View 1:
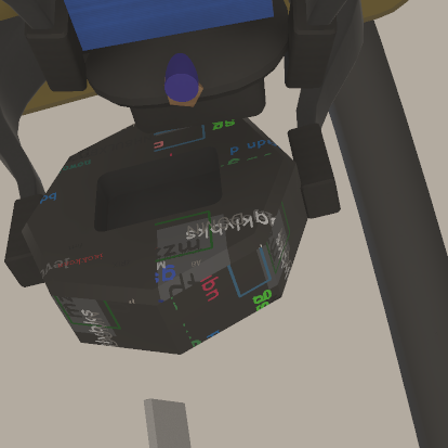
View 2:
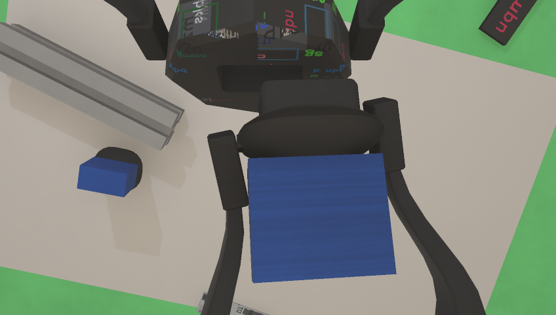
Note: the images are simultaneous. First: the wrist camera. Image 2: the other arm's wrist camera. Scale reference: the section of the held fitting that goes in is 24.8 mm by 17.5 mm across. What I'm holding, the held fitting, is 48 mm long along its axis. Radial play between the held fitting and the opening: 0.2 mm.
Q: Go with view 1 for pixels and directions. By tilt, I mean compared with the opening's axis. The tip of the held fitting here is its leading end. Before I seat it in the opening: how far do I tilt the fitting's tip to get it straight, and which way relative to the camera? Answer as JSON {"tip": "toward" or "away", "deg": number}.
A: {"tip": "toward", "deg": 4}
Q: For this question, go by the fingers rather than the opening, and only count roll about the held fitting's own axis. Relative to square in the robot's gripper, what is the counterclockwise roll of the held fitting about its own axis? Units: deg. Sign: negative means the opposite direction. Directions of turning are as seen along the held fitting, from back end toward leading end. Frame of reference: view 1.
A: 0
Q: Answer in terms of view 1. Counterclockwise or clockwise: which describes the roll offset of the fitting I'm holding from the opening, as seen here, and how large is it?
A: Clockwise, 4°.
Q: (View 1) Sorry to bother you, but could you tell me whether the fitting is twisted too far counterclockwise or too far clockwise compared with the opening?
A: Clockwise
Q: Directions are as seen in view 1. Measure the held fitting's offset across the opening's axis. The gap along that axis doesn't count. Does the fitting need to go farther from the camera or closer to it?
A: Closer to the camera, by 9 mm.
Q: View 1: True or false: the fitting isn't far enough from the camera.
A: False
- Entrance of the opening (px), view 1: (157, 187)
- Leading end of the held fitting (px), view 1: (201, 97)
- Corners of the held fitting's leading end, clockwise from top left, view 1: (145, 82), (260, 62), (264, 114), (140, 134)
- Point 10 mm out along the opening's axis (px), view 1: (140, 147)
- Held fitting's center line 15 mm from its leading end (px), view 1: (184, 30)
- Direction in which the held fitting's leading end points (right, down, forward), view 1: [0.19, 0.64, 0.74]
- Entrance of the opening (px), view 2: (261, 79)
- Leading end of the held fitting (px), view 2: (305, 91)
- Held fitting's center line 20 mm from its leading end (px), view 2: (311, 164)
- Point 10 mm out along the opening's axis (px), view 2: (261, 110)
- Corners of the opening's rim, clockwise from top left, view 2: (215, 65), (305, 65), (302, 92), (222, 92)
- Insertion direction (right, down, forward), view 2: [0.00, -0.96, 0.29]
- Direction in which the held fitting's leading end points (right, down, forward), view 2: [-0.06, -0.97, 0.23]
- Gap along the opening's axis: 0.9 cm
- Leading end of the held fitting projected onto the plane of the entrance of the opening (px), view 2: (304, 60)
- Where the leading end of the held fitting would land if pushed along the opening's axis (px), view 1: (214, 136)
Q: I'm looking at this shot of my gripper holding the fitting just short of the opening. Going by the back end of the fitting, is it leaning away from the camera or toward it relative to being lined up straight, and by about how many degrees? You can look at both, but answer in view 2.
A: Away from the camera, 3°
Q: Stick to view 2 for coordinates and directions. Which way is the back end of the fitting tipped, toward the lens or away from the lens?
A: Away from the lens
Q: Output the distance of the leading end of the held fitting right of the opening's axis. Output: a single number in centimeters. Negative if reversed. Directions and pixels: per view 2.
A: 1.2
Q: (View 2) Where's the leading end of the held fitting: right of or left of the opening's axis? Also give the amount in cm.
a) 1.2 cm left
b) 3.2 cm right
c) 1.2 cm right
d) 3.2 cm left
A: c
